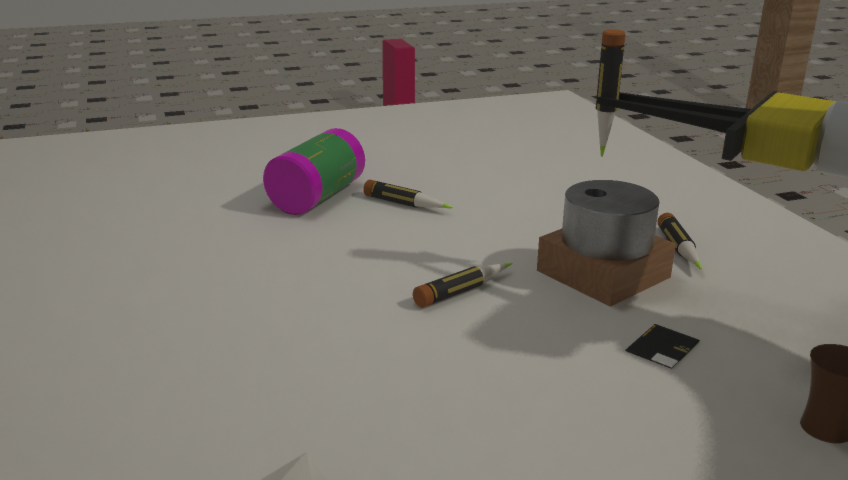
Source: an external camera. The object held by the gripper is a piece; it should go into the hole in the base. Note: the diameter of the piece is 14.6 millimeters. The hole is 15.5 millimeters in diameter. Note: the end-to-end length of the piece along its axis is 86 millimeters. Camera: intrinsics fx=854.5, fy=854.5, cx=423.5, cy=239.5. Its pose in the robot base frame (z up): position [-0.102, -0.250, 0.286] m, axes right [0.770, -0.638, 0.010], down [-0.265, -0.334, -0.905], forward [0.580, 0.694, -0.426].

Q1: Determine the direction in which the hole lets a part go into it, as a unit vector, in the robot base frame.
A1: [0.00, 0.00, -1.00]

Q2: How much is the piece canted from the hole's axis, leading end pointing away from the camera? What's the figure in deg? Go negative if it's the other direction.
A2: +1

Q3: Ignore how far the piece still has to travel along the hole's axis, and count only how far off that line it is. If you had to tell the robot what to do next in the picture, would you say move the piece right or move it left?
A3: I'd say move it left.

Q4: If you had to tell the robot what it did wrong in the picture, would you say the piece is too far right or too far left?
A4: I'd say it's too far right.

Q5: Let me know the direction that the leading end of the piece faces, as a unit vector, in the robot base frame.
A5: [0.01, 0.00, -1.00]

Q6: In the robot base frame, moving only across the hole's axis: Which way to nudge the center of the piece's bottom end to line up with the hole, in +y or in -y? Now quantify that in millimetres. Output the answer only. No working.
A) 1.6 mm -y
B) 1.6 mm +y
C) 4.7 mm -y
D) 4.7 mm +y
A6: B

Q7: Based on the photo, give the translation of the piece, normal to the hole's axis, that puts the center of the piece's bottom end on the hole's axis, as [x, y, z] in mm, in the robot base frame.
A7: [-0.6, 1.6, 0.0]

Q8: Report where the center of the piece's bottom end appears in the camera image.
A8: (601, 156)

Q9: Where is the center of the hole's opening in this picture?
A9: (595, 192)

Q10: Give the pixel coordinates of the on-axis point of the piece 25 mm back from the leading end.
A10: (605, 121)

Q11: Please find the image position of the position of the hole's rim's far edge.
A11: (596, 188)

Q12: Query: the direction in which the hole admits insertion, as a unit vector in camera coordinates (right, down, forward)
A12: [-0.01, 0.90, 0.43]

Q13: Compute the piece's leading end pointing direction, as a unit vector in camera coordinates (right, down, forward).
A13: [0.00, 0.90, 0.44]

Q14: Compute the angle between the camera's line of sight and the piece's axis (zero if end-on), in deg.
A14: 70

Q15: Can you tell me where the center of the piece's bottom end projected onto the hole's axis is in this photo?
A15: (599, 155)

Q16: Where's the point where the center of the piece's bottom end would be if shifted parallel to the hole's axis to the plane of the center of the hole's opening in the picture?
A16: (598, 193)
